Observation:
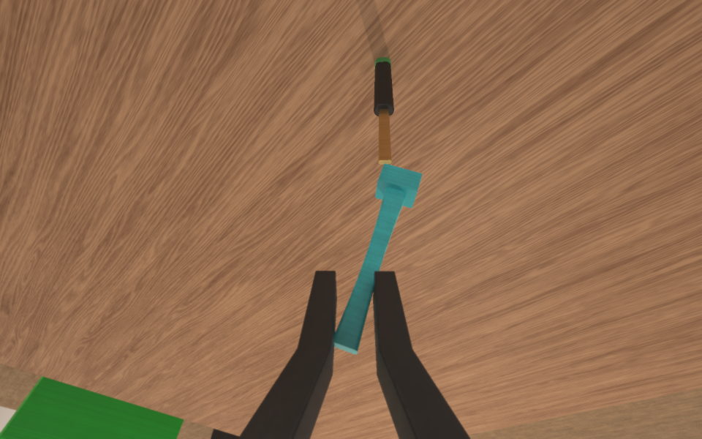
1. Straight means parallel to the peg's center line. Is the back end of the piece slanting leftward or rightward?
It slants leftward.

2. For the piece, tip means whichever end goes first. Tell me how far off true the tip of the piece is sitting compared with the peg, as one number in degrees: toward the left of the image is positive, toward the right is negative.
-17°

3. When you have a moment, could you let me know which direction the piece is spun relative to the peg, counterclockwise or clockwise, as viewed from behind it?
Clockwise

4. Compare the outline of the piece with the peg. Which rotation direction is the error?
Clockwise

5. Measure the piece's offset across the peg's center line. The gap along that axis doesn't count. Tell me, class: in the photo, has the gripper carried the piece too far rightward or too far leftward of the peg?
It has carried it too far rightward.

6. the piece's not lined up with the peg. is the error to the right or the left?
to the right

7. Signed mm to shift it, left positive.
5.8 mm

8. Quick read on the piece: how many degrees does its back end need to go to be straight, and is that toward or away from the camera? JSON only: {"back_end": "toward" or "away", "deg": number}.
{"back_end": "toward", "deg": 14}

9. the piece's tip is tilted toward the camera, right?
yes

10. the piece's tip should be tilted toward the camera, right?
no
